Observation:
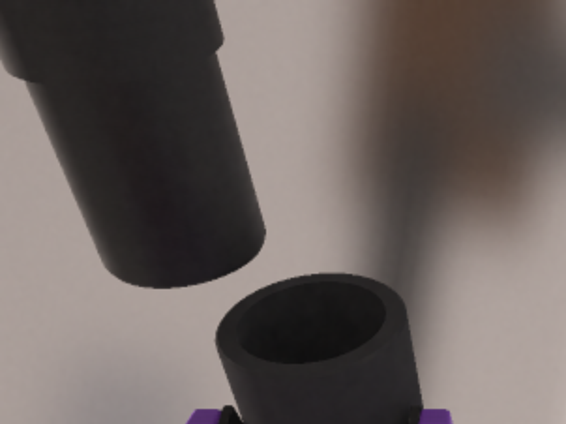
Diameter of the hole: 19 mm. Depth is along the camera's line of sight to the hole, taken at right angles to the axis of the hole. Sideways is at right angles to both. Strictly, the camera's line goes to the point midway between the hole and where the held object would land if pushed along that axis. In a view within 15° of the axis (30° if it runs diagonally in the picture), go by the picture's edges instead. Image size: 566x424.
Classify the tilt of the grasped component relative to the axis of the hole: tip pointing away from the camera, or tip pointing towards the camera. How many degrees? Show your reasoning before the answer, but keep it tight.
Tip at [187, 249]
20 mm back along its center line: [127, 76]
If it were straight, that would be at [126, 76]
The difference has a component of 0.3 px towards the camera
At about 3.2 px/mm, that's 0.3 / 3.2 = 0.1 mm
Its back end leans asin(0.1 / 20) = 0° that way
So: 0°
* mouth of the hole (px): [312, 320]
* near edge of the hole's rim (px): [327, 359]
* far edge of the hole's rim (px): [298, 284]
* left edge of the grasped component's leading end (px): [108, 264]
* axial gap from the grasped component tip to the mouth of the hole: 11.9 mm
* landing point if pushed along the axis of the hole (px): [217, 332]
